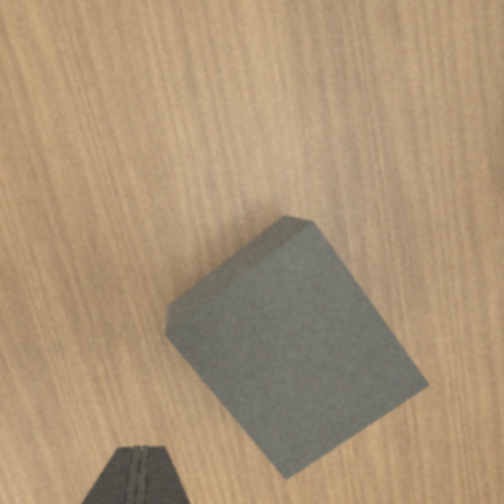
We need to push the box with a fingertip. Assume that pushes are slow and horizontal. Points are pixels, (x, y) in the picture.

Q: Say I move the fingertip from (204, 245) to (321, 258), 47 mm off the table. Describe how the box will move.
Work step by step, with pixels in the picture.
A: In the picture, it goes mostly right.
The center of mass is at (285, 341). Projected to the push's height, it's at (292, 352).
The push's line passes above the center of mass.
Pushing right, above the center of mass, turns it clockwise.
Answer: It slides, and turns clockwise by about 25° (seen from above).
